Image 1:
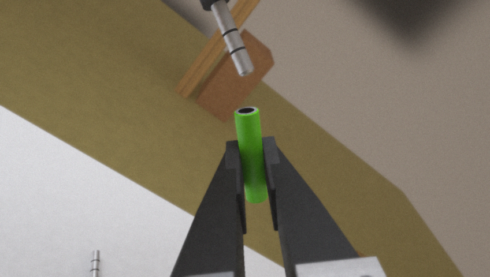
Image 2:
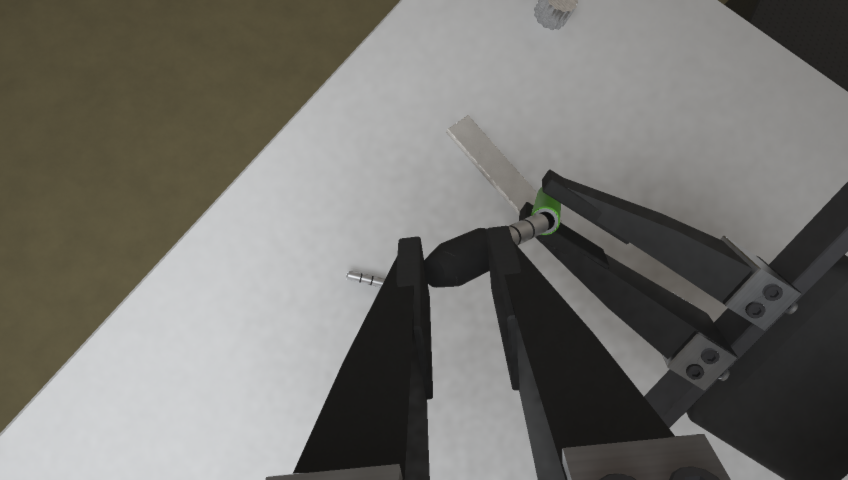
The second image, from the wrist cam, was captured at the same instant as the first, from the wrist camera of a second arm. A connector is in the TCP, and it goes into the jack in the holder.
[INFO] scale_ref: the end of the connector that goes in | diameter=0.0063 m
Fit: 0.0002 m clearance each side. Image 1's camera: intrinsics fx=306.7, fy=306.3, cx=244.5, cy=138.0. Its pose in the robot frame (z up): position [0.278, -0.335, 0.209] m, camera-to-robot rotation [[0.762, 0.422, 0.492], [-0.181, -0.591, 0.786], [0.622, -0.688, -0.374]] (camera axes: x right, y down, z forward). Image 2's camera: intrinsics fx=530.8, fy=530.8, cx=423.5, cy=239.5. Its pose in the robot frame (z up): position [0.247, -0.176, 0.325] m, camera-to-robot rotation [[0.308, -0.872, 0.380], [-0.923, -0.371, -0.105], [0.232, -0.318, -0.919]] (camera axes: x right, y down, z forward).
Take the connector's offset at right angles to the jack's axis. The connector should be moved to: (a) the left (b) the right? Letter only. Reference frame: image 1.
a
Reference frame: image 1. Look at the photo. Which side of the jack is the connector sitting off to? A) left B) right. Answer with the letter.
B
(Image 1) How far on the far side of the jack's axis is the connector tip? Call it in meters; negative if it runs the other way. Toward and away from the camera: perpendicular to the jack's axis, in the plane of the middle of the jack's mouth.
0.0021
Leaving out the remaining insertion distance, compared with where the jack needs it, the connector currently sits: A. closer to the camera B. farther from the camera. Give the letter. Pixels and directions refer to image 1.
B
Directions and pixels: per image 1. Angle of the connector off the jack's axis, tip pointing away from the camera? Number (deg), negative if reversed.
-23
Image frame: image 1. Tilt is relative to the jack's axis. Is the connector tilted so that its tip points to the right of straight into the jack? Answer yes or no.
yes
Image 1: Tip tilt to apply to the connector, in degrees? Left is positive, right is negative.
+16°
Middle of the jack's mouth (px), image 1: (246, 110)
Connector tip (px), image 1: (247, 74)
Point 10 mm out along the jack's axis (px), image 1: (243, 86)
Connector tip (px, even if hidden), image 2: (541, 222)
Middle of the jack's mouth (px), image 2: (544, 221)
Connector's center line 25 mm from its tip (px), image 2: (495, 243)
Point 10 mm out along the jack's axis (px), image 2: (543, 228)
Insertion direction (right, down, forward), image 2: [0.26, -0.28, 0.93]
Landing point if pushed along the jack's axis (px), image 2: (543, 212)
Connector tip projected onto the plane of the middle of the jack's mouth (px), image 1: (251, 108)
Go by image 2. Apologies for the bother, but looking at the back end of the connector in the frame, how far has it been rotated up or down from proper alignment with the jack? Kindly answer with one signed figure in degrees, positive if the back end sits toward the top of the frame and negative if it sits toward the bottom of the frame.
-3°
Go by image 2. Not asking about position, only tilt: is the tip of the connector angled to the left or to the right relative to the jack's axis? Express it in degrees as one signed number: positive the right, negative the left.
27
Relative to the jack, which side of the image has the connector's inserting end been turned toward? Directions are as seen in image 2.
Right
